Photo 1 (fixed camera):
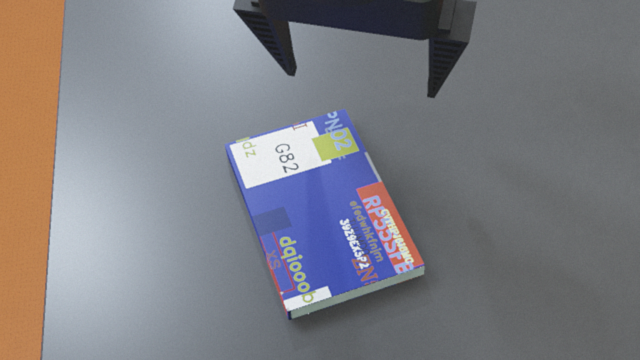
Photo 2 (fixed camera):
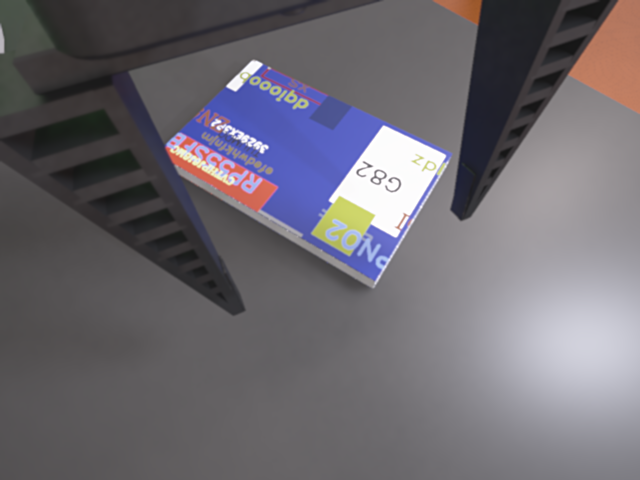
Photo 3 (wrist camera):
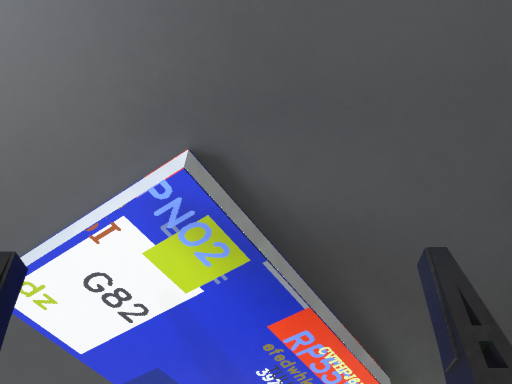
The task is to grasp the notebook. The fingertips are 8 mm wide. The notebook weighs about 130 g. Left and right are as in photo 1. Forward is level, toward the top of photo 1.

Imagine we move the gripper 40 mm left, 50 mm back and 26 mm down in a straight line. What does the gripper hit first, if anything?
Nothing
